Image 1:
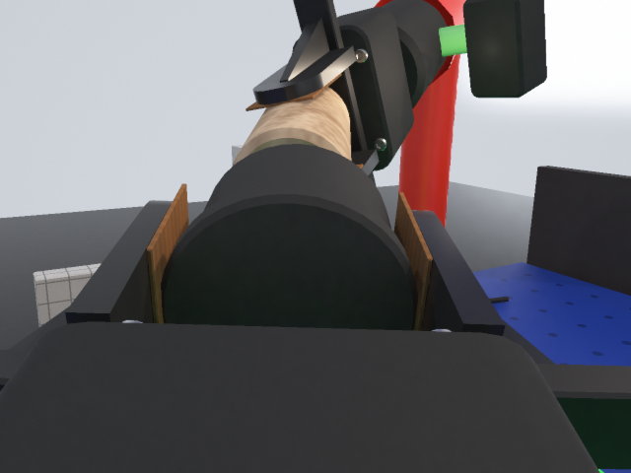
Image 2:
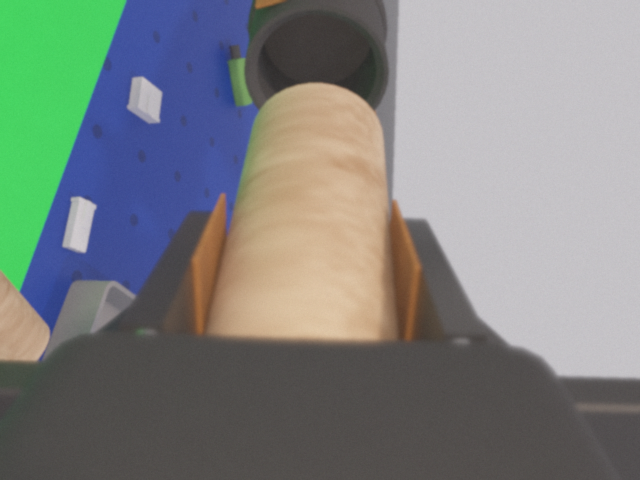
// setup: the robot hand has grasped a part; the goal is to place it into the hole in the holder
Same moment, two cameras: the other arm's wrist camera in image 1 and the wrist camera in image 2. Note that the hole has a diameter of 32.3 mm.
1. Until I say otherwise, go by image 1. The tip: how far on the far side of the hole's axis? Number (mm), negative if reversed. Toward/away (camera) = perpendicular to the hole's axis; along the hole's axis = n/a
0.4
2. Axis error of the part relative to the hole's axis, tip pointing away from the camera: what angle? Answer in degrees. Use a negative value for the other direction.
-1
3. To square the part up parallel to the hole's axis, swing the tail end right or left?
Left
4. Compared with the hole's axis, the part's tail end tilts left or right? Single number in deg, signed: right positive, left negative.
2
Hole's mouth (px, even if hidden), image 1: [296, 233]
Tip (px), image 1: [289, 191]
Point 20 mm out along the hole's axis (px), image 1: [299, 197]
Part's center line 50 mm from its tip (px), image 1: [303, 139]
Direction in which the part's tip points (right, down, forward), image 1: [-0.05, 0.42, -0.91]
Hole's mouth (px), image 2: [316, 77]
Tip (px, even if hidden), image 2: [317, 138]
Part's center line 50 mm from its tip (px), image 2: [305, 297]
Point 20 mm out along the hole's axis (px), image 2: [315, 119]
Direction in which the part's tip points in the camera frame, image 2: [0.04, -0.69, 0.72]
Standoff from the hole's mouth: 24.3 mm
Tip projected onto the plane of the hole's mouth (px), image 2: [318, 86]
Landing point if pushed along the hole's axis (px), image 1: [283, 233]
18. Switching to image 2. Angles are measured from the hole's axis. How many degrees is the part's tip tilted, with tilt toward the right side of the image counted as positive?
2°
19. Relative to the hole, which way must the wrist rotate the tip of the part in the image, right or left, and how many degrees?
Left, 2 degrees
